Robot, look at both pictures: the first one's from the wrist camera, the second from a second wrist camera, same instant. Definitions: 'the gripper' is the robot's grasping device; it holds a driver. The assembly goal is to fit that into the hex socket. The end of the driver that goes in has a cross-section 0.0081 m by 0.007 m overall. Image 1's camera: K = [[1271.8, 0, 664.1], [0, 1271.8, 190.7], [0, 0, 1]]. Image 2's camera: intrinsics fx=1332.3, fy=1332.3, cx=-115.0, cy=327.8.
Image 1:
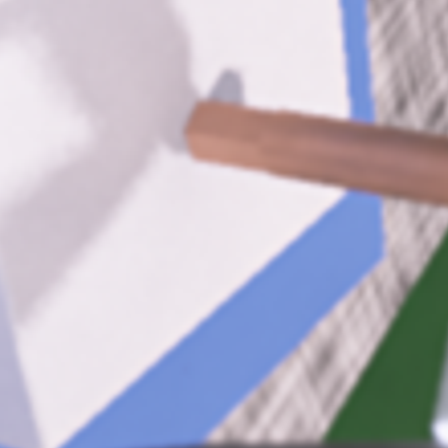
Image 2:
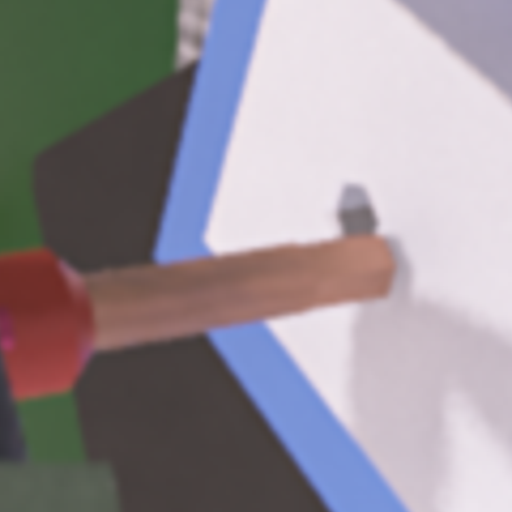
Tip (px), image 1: [201, 129]
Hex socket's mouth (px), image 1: [231, 101]
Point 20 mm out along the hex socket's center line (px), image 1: [378, 129]
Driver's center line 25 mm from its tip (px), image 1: [398, 163]
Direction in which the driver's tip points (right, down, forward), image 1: [-0.96, -0.16, 0.22]
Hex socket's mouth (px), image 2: [351, 217]
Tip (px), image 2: [378, 264]
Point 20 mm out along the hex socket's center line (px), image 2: [195, 245]
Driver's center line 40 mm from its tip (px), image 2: [39, 321]
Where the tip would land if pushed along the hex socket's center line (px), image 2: [389, 262]
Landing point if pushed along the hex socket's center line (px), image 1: [190, 127]
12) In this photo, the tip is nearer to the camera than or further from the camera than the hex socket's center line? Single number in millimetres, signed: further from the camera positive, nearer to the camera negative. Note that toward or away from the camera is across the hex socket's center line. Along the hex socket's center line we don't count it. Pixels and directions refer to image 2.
-5.6
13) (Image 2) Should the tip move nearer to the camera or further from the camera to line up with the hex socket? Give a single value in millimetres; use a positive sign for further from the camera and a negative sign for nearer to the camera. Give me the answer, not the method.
5.6
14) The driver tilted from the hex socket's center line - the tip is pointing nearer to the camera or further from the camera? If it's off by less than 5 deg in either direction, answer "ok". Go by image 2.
ok
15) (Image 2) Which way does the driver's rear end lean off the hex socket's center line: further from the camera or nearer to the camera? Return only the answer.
Further
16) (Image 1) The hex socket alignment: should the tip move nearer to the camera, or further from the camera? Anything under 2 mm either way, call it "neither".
Further
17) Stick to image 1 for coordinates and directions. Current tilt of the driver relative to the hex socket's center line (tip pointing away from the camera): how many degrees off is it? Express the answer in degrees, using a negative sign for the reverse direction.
-1.5
